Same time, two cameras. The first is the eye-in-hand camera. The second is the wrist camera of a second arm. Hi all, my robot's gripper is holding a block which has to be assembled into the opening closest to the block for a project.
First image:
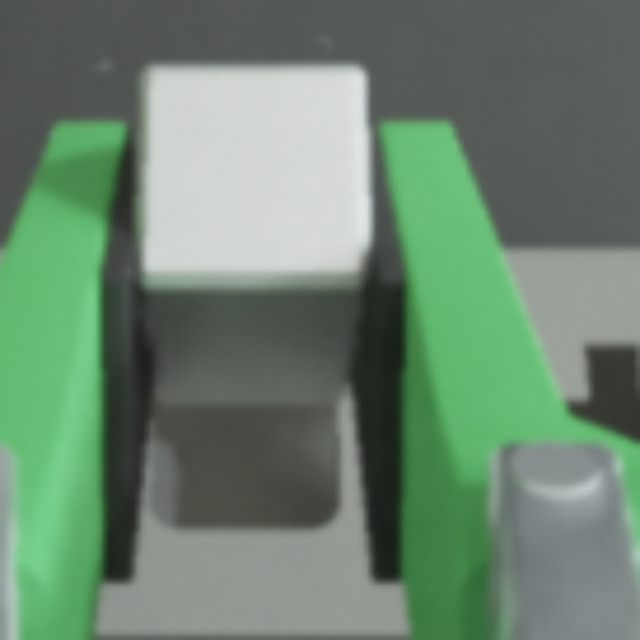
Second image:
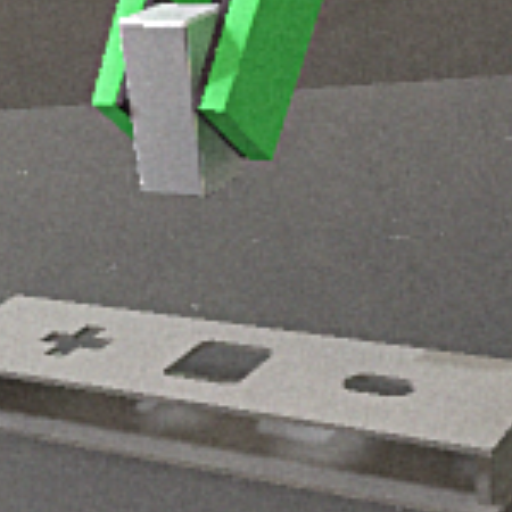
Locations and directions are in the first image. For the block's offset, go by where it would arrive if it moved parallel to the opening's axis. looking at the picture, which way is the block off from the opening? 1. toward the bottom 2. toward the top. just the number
2
